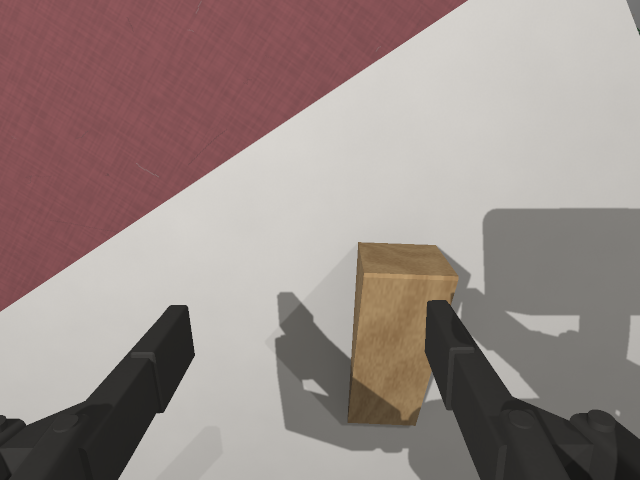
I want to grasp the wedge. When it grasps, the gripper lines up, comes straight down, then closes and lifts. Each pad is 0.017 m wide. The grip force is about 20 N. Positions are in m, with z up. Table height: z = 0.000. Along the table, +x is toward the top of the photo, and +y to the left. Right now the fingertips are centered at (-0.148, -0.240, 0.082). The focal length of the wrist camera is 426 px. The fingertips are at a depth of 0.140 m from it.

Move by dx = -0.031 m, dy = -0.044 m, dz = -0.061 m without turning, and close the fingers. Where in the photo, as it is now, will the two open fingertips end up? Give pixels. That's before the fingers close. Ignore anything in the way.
(326, 324) and (485, 321)

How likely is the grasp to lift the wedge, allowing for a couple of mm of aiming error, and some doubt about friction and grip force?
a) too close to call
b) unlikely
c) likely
c

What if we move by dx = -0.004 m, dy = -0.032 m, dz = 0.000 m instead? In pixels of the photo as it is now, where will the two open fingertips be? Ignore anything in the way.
(289, 343) and (524, 339)

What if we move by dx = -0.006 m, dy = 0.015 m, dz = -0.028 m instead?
(178, 308) and (371, 304)

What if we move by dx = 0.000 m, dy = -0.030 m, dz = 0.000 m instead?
(281, 332) and (518, 328)

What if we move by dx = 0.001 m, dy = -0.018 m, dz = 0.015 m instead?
(237, 353) and (499, 349)
